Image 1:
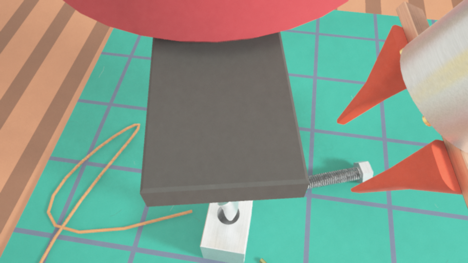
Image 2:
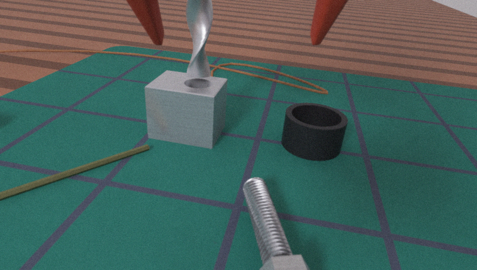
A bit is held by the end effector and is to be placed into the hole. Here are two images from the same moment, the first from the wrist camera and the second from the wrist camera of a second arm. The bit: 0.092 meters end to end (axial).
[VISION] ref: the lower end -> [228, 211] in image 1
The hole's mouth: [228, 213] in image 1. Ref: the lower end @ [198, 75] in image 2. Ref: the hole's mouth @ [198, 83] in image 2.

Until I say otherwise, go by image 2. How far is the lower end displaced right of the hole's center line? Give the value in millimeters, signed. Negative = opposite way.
0
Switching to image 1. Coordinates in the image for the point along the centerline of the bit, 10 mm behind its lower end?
[228, 205]
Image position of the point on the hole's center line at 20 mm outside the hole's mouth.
[227, 201]
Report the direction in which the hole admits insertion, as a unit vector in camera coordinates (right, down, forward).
[0.00, 0.54, 0.84]
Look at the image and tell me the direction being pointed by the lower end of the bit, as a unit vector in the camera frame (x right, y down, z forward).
[0.00, 0.54, 0.84]
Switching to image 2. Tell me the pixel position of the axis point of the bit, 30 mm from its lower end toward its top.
[199, 15]
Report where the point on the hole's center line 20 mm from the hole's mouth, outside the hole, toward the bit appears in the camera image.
[198, 44]
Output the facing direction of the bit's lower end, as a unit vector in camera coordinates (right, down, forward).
[-0.07, 0.87, 0.48]
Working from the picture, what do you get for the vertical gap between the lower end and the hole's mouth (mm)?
4 mm
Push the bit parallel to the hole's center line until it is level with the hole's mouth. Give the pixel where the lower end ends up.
[198, 83]
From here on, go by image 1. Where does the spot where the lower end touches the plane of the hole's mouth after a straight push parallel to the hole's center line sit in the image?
[228, 213]
